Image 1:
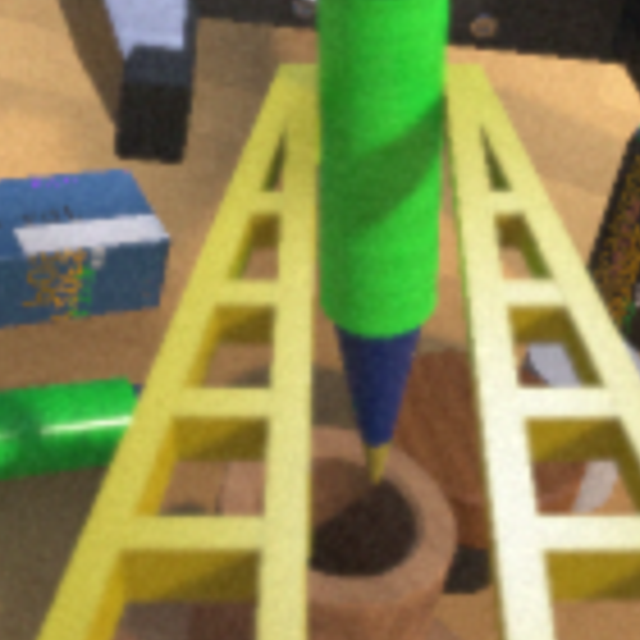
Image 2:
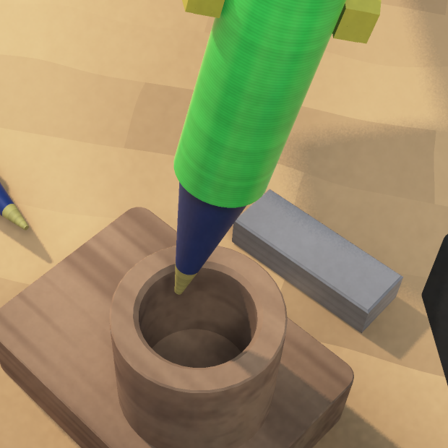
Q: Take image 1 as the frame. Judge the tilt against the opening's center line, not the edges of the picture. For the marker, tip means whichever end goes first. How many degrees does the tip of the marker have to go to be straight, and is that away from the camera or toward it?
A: 5°, toward the camera
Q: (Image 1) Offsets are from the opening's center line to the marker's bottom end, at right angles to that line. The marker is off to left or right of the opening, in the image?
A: Right
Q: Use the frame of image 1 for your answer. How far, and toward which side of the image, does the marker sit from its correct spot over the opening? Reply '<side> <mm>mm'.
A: right 3.8mm
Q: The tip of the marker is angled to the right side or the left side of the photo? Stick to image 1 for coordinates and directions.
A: It is angled to the right side.
